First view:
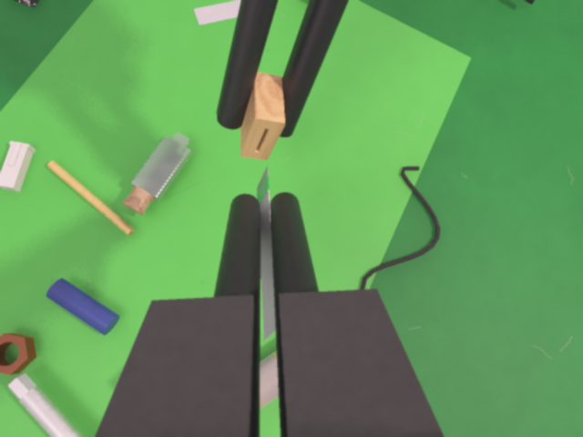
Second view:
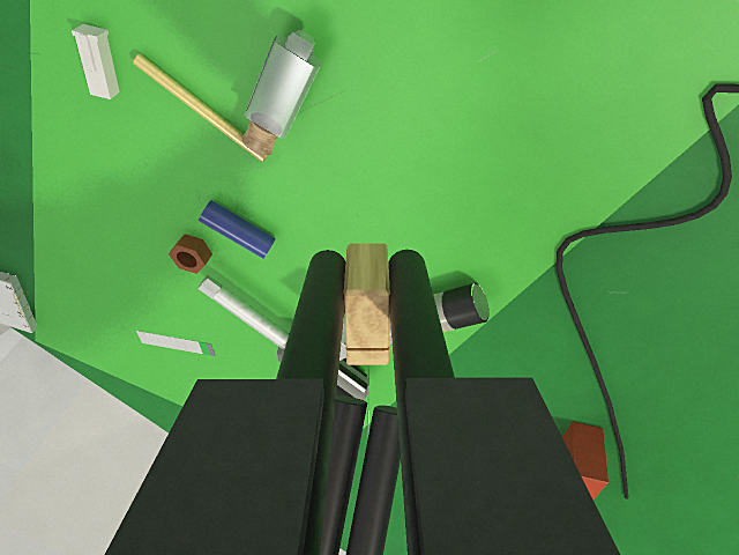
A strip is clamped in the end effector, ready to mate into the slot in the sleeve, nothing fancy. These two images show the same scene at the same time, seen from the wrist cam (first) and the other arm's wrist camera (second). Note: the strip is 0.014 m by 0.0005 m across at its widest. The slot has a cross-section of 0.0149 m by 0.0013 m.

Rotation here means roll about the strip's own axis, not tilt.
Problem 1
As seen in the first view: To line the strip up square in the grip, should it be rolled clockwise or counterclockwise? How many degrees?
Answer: counterclockwise, 18°
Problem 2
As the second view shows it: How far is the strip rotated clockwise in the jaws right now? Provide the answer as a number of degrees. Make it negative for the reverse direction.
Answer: -18
